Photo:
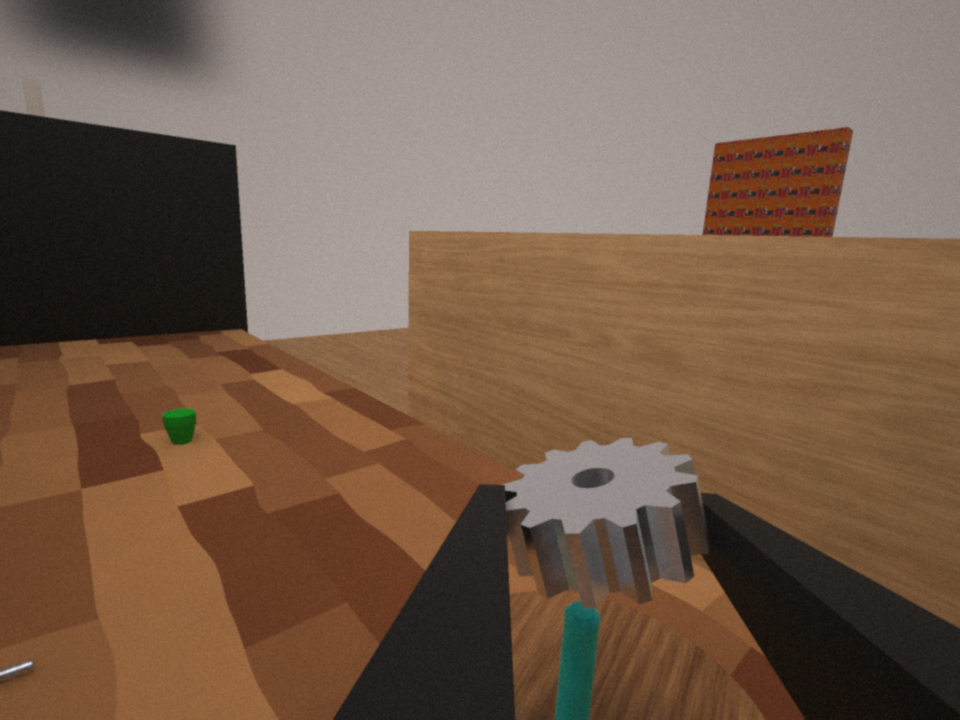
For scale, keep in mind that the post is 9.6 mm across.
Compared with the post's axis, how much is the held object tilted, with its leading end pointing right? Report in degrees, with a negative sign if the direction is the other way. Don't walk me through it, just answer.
16

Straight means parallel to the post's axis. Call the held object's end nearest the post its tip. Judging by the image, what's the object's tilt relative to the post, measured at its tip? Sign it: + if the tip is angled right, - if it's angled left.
16°
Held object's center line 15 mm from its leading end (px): (595, 489)
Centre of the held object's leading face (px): (606, 541)
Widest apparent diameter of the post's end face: 26 px
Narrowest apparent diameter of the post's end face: 17 px
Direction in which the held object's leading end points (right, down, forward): [0.24, 0.95, 0.18]
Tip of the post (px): (582, 609)
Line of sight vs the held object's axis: 57°
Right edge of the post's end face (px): (595, 612)
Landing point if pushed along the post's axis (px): (598, 611)
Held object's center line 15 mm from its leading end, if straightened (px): (612, 488)
